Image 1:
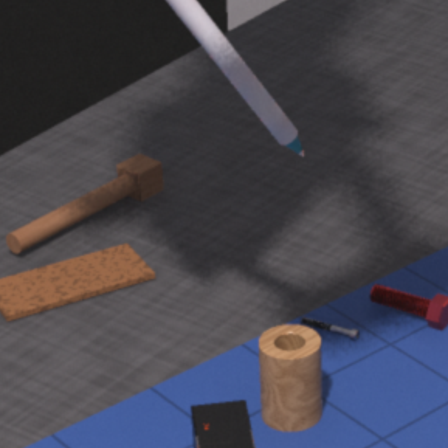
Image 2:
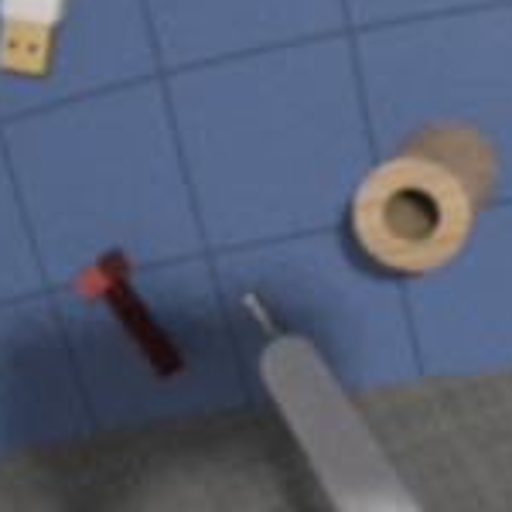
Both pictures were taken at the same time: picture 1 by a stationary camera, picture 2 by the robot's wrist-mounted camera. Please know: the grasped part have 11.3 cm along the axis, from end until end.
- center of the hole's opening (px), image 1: [289, 341]
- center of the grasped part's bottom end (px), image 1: [303, 155]
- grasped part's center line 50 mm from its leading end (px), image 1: [223, 54]
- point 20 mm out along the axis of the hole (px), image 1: [288, 296]
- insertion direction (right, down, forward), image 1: [-0.04, 0.85, 0.52]
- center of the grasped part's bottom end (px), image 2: [269, 330]
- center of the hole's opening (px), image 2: [411, 215]
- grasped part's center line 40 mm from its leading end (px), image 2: [358, 477]
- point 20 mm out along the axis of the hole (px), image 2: [387, 248]
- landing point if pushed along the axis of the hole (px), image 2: [402, 165]
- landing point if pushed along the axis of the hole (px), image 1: [307, 353]
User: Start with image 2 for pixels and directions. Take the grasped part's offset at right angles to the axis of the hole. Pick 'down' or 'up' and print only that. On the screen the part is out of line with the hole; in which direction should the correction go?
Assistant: down
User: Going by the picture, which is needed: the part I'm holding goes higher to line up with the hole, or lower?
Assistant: lower
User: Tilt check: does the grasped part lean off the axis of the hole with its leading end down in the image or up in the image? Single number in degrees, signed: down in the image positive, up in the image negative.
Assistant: -7.6
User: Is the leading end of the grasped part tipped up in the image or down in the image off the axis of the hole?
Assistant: up
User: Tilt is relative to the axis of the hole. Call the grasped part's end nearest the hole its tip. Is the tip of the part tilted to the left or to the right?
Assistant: The tip is tilted to the left.
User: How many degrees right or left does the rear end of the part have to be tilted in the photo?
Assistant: 30.9° left.
